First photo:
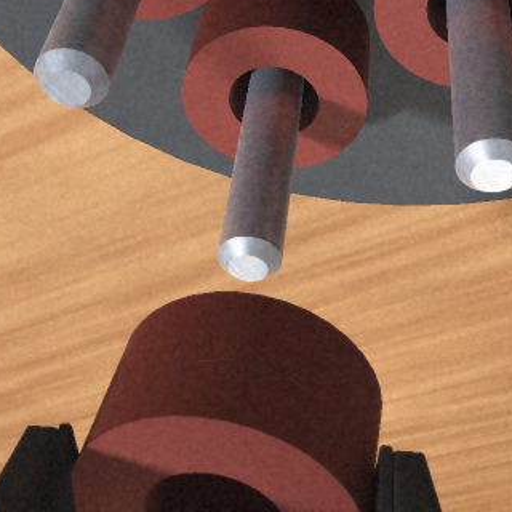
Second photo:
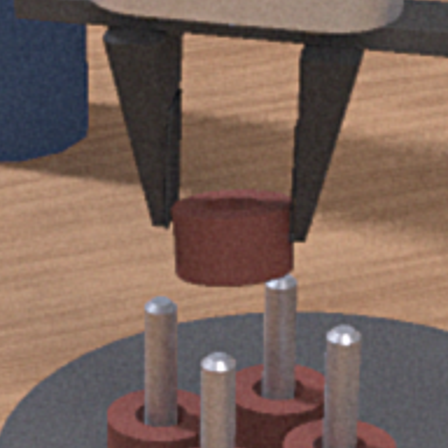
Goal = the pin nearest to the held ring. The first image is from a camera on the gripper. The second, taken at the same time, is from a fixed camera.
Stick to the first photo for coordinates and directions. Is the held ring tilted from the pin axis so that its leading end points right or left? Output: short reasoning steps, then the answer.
Leading end at [250, 389]
10 mm back along its center line: [228, 473]
If it were straight, that would be at [238, 484]
The difference has a component of 11.3 px left
At about 11.03 px/mm, that's 11.3 / 11.03 = 1.0 mm
Its rear end leans asin(1.0 / 10) = 6° that way, so its leading end points right
So: right
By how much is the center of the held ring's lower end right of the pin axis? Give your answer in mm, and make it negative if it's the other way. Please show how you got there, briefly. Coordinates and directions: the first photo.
Leading end at [250, 389], pin at [248, 268]
Gap along the axis ≈ 19.1 mm
Pushed straight on, it lands at [270, 243]
Its miss has a component of 18.9 px right
Scale that way ≈ 8.69 px/mm
Offset = 18.9 / 8.69 = 2.2 mm
So: 2.2
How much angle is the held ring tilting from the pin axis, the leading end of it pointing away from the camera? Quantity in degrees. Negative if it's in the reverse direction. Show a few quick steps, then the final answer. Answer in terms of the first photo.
If it were straight, the held ring would be seen about 57° from end-on
It's seen about 49° from end-on
Its rear end leans 57 - 49 = 8° toward the camera, so its leading end points away from the camera
So: 8
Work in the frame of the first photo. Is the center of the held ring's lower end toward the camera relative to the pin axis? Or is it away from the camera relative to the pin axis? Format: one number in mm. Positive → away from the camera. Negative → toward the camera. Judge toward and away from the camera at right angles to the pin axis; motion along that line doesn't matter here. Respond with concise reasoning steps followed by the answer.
The first photo: leading end at [250, 389], pin at [248, 268]
The second photo: leading end at [234, 271], pin at [218, 357]
Let g be the gap along the axis, d the offset away from the first photo's camera, and s the offset to the right in the first photo
s ≈ 2.2 mm
In the first photo it looks 11.7 mm out along the axis: 0.77 g + 0.63 d - 0.01 s = 11.7
In the second photo it looks 18.9 mm out along the axis: 0.89 g - 0.45 d - 0.12 s = 18.9
Solving: g = 19.1 mm, d = -4.8 mm
So: -4.8
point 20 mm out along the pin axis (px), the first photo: [224, 420]
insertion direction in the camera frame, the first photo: [0.09, -0.66, 0.74]
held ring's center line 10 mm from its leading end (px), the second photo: [232, 226]
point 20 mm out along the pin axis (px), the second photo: [219, 275]
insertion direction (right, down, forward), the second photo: [0.03, 0.86, 0.51]
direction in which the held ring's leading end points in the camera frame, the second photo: [0.08, 0.94, 0.35]
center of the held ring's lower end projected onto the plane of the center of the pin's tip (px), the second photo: [233, 348]
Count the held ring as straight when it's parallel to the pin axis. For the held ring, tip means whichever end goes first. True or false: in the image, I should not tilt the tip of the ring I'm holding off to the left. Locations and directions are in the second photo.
False
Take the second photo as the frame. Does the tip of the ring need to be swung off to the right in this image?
No.
